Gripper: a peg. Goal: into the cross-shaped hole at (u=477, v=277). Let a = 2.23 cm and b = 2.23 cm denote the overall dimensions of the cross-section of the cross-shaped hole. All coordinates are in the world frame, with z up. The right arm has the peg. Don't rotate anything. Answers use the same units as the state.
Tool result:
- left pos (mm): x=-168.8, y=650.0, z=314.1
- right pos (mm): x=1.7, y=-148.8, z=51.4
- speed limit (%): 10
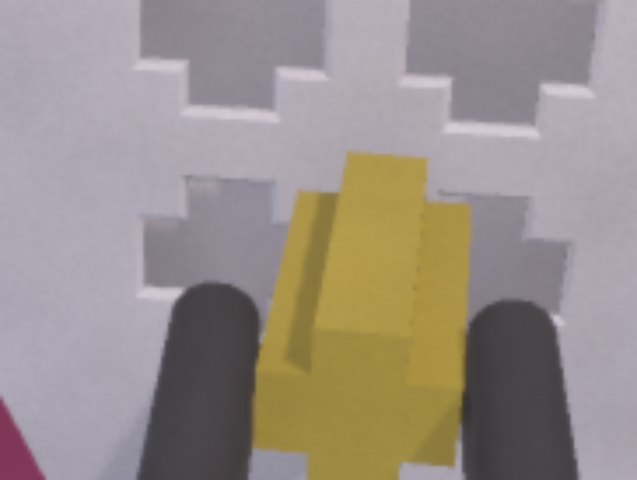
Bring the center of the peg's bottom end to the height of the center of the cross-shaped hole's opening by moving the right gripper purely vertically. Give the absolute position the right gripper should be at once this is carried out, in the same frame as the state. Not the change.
x=1.7, y=-148.8, z=46.4
